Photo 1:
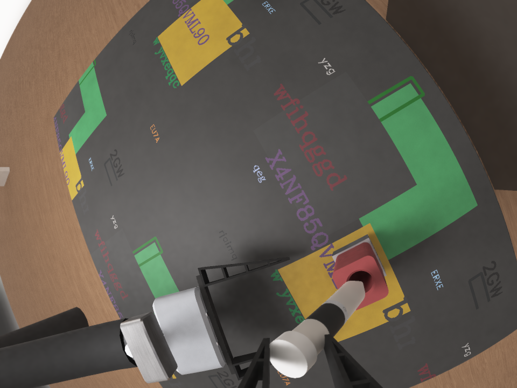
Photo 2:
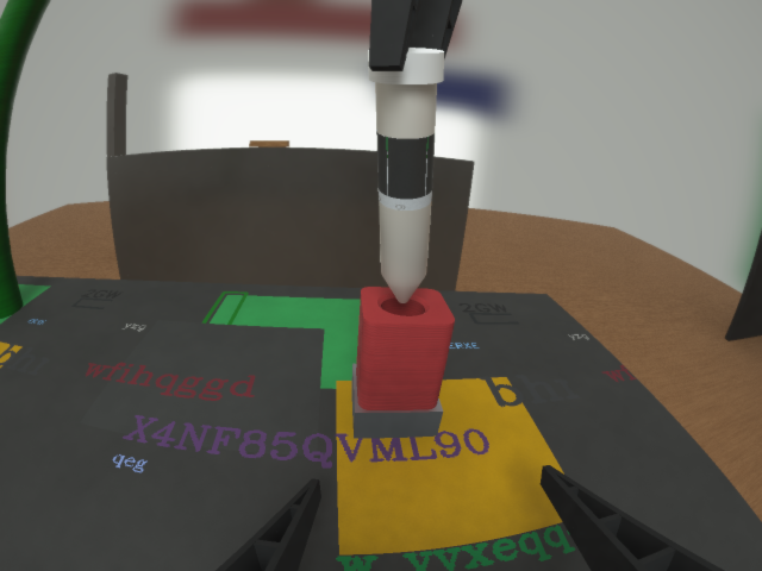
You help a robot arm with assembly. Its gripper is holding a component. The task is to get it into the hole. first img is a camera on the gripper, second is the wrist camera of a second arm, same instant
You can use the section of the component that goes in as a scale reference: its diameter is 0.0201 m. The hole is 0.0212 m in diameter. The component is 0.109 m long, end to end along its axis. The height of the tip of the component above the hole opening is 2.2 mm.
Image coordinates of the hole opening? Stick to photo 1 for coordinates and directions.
x=360, y=283

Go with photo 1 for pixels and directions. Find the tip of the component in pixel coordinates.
x=360, y=284

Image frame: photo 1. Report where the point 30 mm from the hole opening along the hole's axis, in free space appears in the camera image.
x=361, y=298

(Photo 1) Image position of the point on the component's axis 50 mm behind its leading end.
x=336, y=311

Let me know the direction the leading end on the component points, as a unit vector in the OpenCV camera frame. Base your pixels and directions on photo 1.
[0.64, -0.08, 0.77]

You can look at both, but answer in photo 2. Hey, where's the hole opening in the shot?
x=403, y=303

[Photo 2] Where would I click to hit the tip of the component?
x=403, y=299

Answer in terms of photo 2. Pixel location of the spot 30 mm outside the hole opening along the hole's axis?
x=410, y=243

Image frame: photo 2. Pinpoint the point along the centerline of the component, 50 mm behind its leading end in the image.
x=405, y=206

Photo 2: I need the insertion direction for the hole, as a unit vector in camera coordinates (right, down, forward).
[-0.08, 0.92, 0.39]

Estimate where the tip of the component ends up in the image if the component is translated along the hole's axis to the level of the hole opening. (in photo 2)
x=402, y=303

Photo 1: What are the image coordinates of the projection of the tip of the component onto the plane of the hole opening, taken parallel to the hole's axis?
x=360, y=283

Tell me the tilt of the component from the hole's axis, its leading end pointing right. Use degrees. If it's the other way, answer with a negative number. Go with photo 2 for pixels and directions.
3.7

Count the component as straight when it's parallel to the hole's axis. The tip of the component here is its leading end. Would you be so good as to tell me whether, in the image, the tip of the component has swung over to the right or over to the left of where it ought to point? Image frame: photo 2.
It has swung 3.7° over to the right.

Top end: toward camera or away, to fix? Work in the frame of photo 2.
away

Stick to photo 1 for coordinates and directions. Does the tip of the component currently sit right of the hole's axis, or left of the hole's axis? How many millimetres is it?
0 mm

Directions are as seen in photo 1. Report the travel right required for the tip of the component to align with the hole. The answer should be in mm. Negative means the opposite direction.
0
